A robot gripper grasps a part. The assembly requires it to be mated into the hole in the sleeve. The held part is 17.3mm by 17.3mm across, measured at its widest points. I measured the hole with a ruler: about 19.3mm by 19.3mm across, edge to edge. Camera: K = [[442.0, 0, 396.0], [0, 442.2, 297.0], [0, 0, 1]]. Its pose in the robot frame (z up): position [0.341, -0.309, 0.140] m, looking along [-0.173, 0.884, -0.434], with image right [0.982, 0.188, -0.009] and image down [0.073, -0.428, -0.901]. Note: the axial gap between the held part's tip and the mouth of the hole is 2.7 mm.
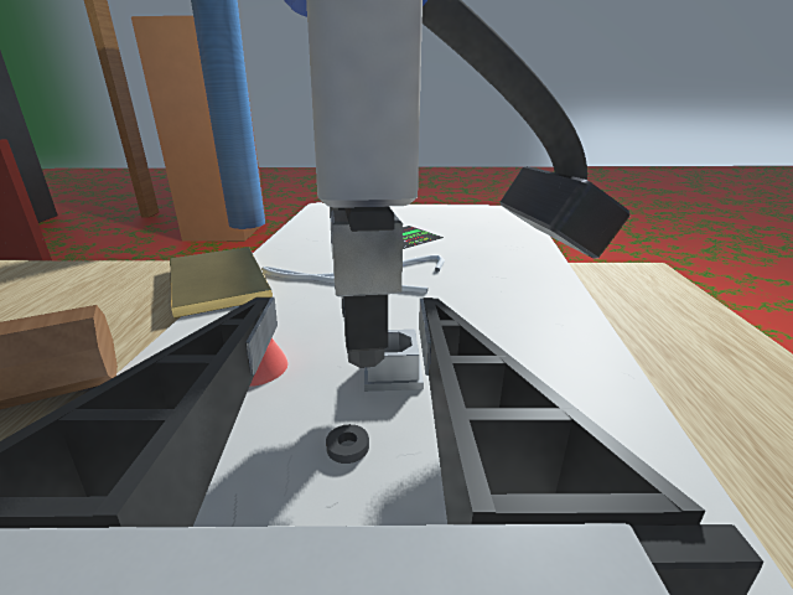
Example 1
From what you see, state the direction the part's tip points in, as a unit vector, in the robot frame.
[-0.03, 0.11, -0.99]
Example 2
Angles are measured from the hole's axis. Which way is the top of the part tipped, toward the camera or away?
toward
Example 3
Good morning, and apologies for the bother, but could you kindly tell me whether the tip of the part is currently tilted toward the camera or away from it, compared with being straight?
Away
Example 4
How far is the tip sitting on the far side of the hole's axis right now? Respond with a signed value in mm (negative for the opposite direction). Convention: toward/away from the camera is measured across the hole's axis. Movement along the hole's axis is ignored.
-17.3
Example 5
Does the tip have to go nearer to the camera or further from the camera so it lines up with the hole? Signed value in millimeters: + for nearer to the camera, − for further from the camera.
-17.3
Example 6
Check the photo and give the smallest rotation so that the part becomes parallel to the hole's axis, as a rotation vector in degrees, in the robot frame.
[-6, -2, 0]
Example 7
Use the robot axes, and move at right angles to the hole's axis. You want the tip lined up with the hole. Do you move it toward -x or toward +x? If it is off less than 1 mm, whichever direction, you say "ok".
+x
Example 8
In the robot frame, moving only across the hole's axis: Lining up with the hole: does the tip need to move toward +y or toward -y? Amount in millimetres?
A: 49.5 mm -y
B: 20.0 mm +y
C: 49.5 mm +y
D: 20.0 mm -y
B
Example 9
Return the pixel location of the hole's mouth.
[392, 341]
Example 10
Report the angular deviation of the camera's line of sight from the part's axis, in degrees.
50°
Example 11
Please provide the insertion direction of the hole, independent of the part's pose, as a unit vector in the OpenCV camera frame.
[0.01, 0.90, 0.43]
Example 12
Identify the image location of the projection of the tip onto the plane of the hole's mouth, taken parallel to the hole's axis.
[366, 361]
